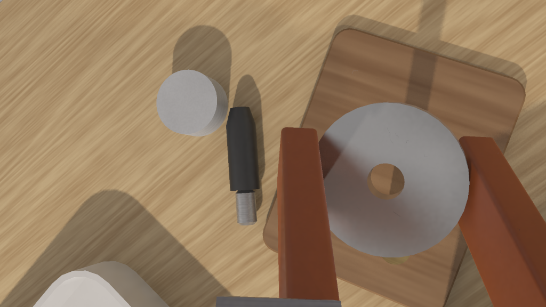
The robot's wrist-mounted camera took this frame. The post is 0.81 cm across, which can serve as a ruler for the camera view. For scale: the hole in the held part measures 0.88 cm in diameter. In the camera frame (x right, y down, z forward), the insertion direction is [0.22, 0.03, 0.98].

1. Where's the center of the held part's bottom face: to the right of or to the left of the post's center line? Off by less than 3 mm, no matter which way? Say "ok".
ok
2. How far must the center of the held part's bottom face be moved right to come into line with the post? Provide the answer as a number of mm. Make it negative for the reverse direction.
+1.5
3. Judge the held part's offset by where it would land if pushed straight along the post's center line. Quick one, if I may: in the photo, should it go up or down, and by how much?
Down, 19.1 mm
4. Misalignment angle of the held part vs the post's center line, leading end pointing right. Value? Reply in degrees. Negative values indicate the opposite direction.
+6
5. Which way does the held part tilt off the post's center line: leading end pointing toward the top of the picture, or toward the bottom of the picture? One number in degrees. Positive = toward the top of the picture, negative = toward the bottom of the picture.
+10
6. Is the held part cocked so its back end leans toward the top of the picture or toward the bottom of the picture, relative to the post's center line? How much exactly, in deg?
10 deg down
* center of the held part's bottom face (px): [388, 177]
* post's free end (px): [395, 249]
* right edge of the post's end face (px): [410, 249]
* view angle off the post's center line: 8 deg
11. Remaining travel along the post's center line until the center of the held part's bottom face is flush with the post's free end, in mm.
Unclear from nearly end-on: probably 6 to 22 mm. A side view would help.
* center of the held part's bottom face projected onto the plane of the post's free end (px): [389, 176]
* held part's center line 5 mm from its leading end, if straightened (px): [388, 177]
